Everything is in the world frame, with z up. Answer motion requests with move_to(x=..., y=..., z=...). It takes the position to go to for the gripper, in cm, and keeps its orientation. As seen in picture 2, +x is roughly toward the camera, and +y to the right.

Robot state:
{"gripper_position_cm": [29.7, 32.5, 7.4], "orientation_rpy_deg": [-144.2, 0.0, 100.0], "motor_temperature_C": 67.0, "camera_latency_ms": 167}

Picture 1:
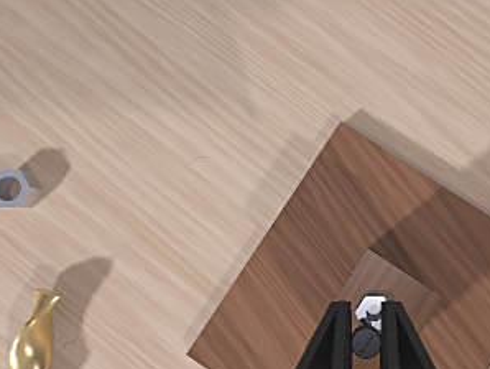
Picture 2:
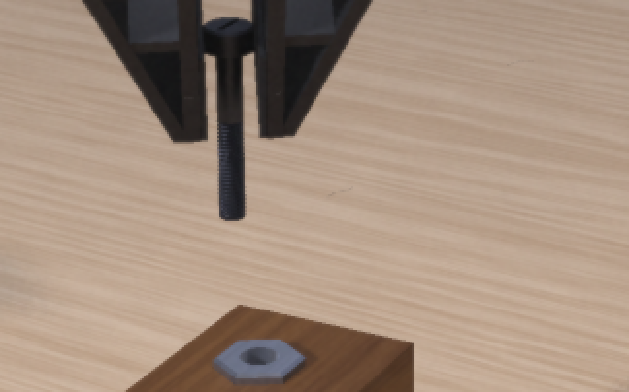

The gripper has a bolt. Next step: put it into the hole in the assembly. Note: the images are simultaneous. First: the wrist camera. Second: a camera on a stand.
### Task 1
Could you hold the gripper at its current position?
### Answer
move_to(x=29.7, y=32.5, z=7.4)

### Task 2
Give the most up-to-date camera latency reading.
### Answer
167 ms
